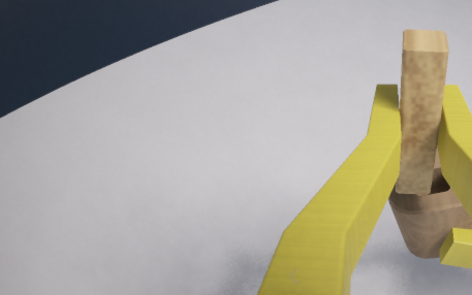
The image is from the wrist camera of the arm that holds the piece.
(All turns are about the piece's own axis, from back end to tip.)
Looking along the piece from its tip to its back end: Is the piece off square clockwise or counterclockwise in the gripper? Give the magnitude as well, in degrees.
4° counterclockwise

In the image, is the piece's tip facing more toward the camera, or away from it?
Away
